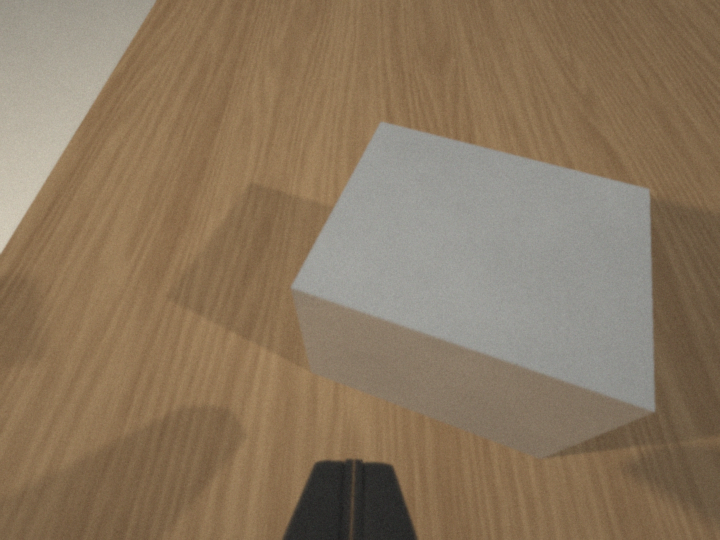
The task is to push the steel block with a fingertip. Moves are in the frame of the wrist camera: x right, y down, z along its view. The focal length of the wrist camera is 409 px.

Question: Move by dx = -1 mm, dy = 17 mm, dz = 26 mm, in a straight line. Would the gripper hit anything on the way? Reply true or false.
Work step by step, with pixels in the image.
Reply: Path of the gripper's tip: (353, 475) to (352, 489)
Height above the table: 45 mm to 14 mm
Nothing is in the way.
Answer: false
